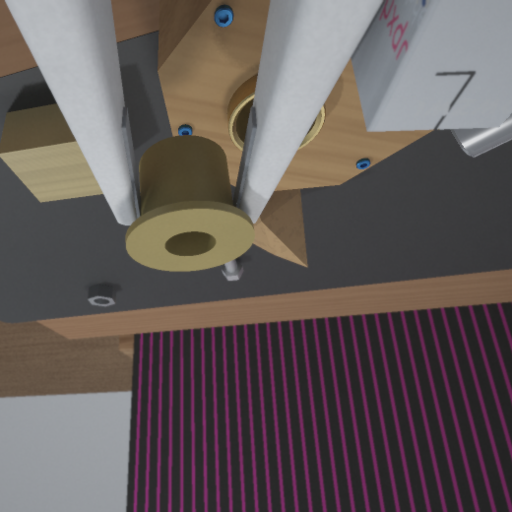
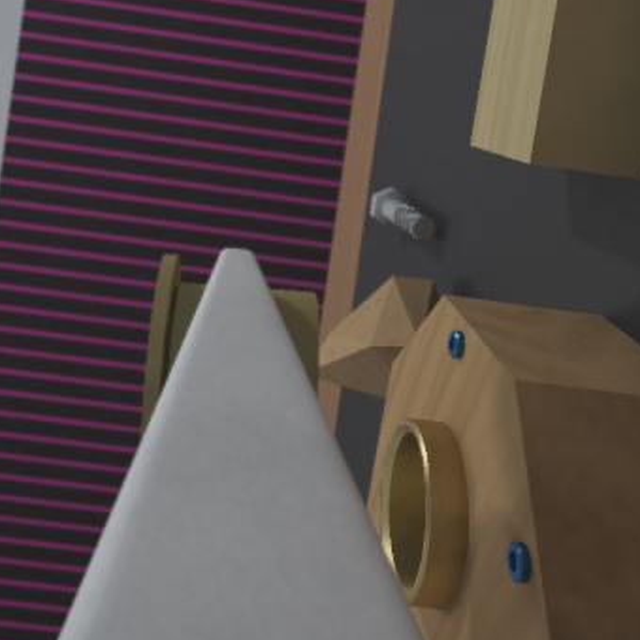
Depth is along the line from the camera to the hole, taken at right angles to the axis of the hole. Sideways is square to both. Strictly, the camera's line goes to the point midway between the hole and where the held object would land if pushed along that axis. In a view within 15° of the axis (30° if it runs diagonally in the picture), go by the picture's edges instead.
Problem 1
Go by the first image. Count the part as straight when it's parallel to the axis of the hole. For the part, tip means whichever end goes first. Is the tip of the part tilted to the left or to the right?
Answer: The tip is tilted to the left.
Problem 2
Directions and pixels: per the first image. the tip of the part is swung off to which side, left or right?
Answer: left
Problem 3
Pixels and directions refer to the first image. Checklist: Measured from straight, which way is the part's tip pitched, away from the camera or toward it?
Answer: The tip is pitched 2° toward the camera.
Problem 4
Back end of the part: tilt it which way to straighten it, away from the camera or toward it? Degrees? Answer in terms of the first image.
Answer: Toward the camera, 2°
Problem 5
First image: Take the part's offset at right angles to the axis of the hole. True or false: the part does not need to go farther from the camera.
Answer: False
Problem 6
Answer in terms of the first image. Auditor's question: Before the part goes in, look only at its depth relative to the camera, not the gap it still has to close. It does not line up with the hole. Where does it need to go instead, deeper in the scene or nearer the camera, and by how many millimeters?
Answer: Deeper in the scene, 11.2 mm
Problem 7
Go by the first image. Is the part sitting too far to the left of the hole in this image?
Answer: Yes
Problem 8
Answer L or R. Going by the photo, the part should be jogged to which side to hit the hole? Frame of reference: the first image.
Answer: R
